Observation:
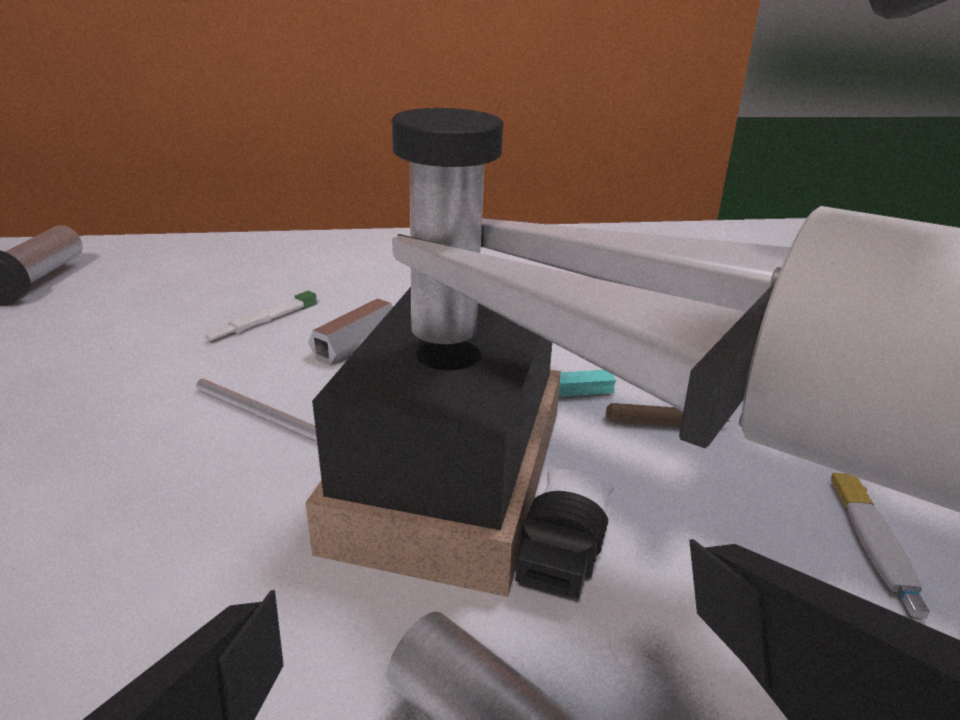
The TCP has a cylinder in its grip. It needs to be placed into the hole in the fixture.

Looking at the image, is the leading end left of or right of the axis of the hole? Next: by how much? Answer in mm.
left, 2 mm

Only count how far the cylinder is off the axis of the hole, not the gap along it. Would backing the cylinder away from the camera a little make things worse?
Yes

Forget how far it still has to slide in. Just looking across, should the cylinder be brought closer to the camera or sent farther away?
closer

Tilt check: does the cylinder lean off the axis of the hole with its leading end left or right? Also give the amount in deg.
left, 1 degree

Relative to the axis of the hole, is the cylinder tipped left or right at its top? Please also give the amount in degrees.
right, 1 degree

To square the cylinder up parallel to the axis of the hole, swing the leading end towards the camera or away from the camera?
towards
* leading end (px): (444, 327)
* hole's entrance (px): (448, 354)
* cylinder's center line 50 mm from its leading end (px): (446, 183)
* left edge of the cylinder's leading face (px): (411, 327)
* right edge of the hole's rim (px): (481, 354)
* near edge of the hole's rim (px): (449, 370)
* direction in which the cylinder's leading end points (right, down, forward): [-0.04, 0.86, 0.51]
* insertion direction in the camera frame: [-0.02, 0.87, 0.49]
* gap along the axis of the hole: 9 mm
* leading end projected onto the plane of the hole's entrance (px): (444, 352)
